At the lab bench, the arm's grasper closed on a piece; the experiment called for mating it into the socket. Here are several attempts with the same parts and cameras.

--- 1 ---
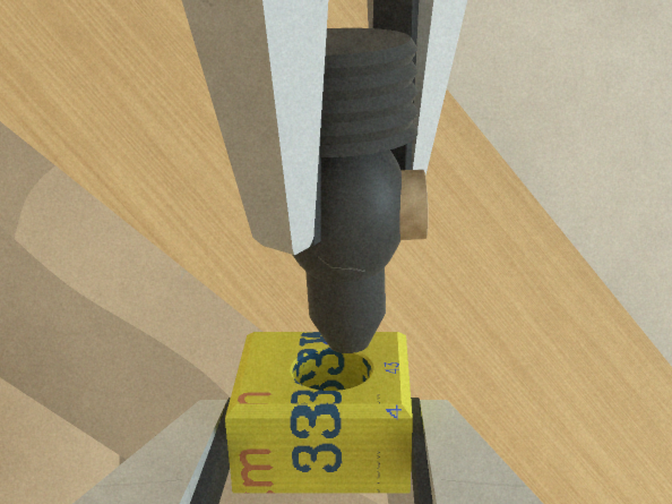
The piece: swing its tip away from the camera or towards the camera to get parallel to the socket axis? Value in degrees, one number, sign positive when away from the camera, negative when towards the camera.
0.7
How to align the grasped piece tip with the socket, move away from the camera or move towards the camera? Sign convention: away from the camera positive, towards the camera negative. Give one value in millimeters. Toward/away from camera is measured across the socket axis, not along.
1
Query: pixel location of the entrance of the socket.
(332, 368)
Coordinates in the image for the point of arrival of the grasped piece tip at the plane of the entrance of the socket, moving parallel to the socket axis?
(349, 369)

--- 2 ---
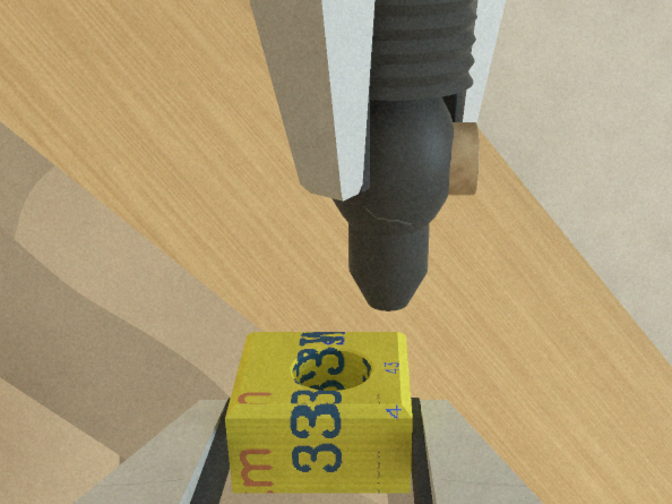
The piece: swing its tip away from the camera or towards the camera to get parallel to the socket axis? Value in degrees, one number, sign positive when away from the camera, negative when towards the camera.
0.0
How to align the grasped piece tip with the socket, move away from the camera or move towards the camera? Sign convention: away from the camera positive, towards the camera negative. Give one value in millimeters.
1
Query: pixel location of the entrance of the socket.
(332, 368)
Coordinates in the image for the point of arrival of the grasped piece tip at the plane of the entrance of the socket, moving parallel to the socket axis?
(387, 369)

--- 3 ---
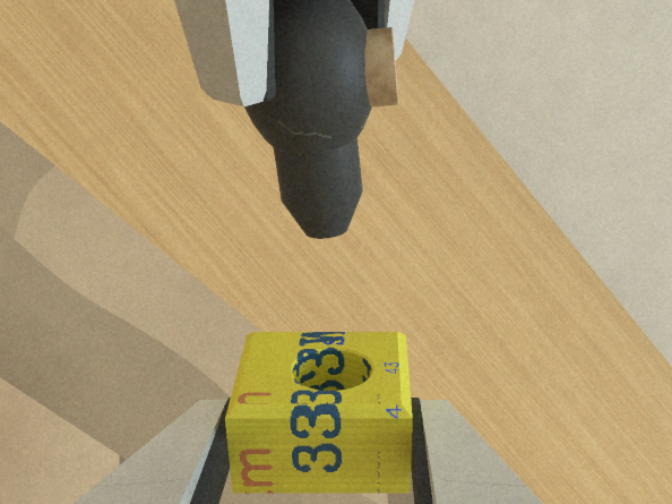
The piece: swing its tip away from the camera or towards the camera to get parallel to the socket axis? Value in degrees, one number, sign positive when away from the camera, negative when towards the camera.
2.1
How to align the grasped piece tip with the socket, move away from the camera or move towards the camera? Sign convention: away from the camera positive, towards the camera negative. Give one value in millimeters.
0
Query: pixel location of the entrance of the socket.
(332, 368)
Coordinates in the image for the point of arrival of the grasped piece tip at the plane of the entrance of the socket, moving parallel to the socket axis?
(330, 368)

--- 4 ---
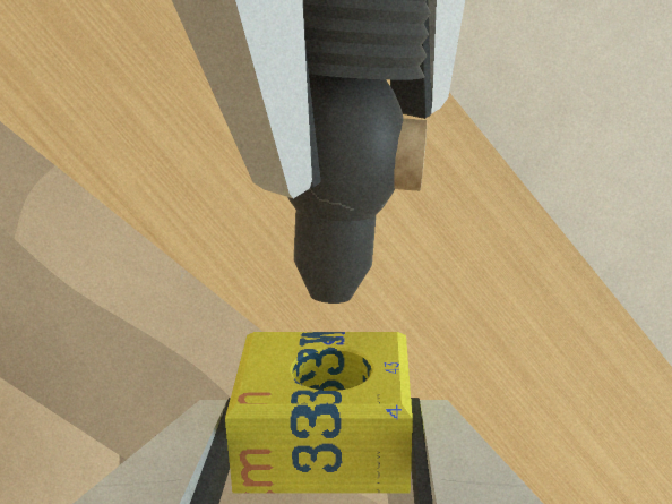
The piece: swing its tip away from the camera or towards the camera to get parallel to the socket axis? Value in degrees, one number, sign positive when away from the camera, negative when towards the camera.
7.0
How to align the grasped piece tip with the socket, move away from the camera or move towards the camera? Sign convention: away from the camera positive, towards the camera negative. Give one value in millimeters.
0
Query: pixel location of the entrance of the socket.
(332, 368)
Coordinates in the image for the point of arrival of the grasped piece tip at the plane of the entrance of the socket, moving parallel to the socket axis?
(332, 368)

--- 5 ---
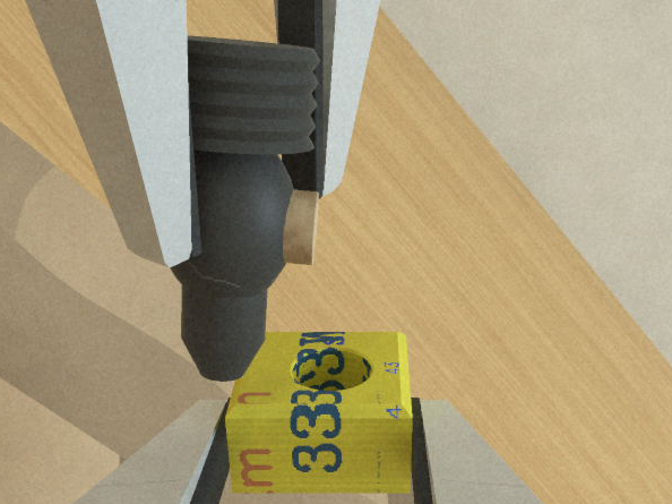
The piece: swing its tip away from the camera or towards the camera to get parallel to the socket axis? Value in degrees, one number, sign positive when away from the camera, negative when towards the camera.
8.4
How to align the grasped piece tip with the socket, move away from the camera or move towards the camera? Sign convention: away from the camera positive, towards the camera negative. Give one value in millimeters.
10
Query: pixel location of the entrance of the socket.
(332, 368)
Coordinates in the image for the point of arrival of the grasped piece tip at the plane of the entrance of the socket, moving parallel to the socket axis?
(225, 408)

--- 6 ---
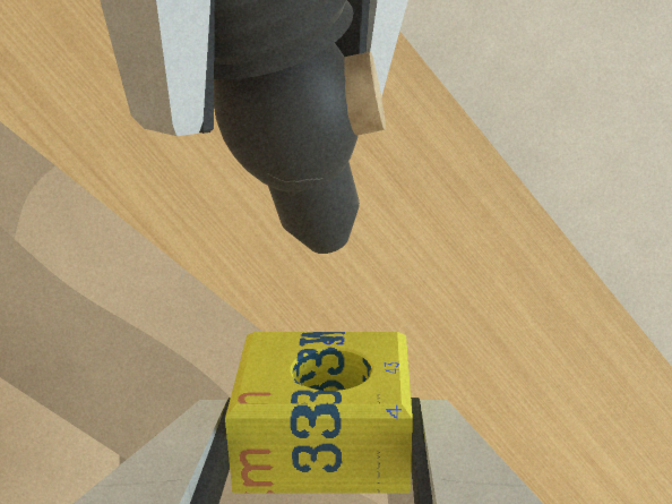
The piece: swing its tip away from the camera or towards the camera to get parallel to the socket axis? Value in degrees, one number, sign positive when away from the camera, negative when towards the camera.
-15.3
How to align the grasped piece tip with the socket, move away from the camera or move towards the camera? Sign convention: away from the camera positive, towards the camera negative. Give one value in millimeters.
-2
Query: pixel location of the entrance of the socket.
(332, 368)
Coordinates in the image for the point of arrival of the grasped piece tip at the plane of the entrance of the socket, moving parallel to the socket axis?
(331, 362)

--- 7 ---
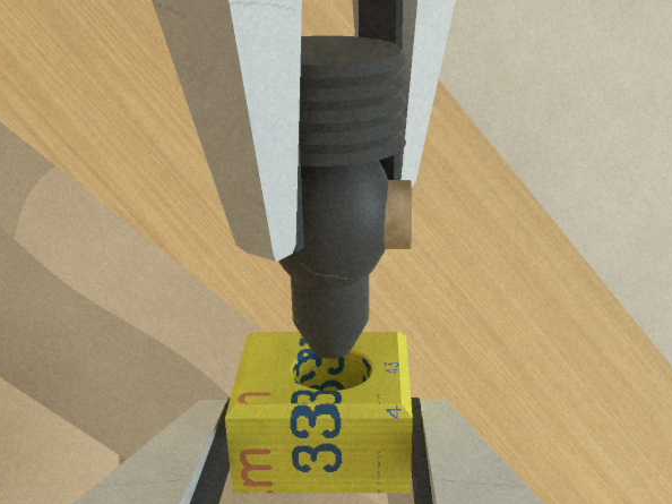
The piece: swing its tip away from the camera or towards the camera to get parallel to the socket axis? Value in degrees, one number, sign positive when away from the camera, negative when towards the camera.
0.0
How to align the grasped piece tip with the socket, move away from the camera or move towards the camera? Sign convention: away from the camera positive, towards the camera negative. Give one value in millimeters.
0
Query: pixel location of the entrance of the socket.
(332, 368)
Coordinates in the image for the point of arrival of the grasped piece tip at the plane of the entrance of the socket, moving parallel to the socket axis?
(332, 368)

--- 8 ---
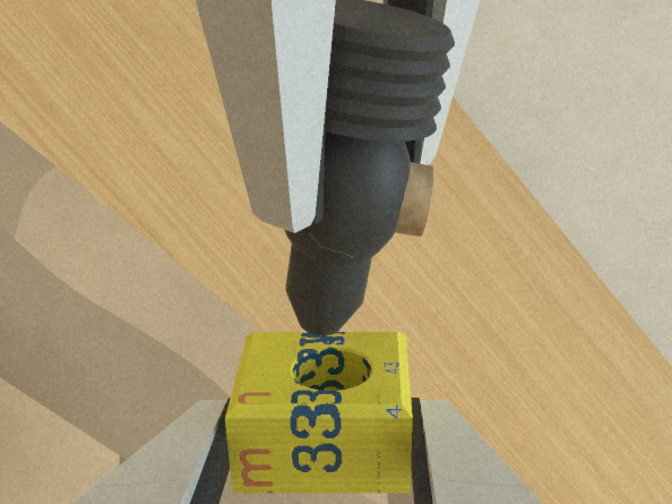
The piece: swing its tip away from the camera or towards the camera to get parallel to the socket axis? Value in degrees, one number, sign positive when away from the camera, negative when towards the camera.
-2.2
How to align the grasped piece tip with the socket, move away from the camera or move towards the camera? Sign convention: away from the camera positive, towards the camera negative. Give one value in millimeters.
2
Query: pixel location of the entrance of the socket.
(332, 368)
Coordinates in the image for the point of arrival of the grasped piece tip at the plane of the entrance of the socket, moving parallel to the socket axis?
(321, 375)
